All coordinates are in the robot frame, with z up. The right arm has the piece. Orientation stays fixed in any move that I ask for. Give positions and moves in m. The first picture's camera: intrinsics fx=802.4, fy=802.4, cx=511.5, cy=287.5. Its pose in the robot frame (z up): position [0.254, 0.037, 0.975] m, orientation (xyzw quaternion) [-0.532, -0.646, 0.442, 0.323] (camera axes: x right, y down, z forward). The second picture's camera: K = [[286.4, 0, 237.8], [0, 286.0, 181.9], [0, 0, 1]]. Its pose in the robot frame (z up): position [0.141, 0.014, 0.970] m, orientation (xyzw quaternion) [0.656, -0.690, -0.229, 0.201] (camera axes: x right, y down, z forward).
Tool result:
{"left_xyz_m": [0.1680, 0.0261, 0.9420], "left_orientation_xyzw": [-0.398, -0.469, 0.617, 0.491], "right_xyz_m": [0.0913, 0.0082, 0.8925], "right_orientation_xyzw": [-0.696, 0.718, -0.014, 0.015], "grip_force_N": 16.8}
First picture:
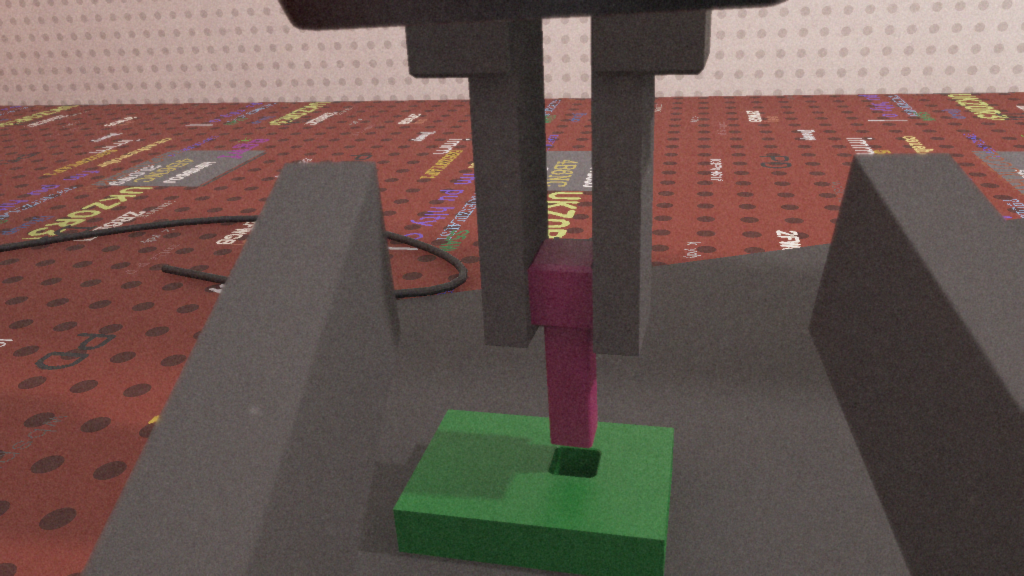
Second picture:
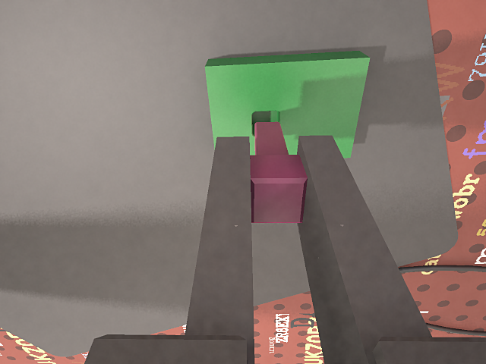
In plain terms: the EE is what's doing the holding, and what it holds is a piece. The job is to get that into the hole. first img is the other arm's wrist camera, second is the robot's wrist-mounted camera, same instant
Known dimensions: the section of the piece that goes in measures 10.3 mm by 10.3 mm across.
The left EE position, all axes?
[0.1680, 0.0261, 0.9420]
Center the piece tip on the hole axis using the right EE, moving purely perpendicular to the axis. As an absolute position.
[0.0921, 0.0083, 0.8925]
